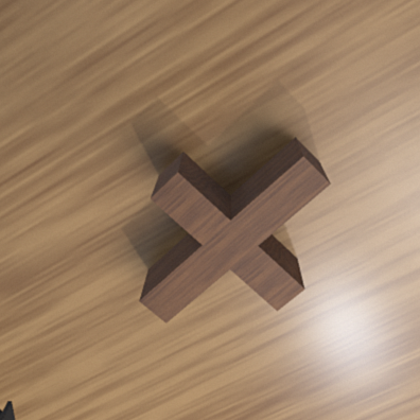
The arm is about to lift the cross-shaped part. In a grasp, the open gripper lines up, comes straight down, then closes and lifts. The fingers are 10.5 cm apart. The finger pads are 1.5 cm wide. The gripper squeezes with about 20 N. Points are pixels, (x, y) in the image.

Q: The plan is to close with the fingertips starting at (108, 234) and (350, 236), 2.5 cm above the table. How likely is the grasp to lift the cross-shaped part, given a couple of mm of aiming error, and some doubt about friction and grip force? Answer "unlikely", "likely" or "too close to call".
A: too close to call
